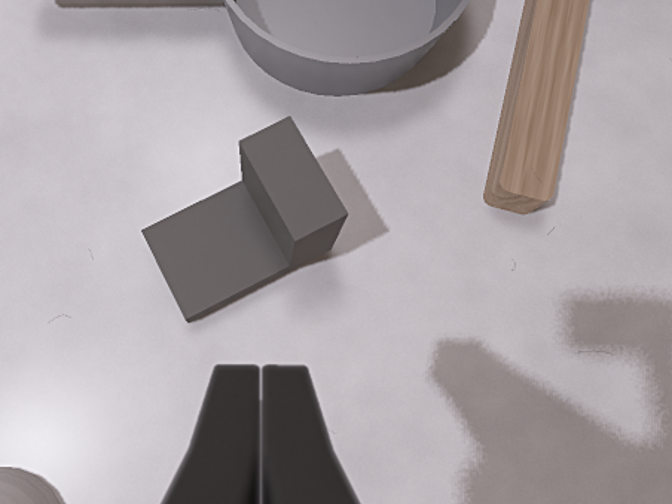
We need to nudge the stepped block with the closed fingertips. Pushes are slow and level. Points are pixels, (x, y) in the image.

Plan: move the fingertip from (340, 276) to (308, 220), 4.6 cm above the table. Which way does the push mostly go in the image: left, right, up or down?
up

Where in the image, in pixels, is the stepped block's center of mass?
(262, 218)

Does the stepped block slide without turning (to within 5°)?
No
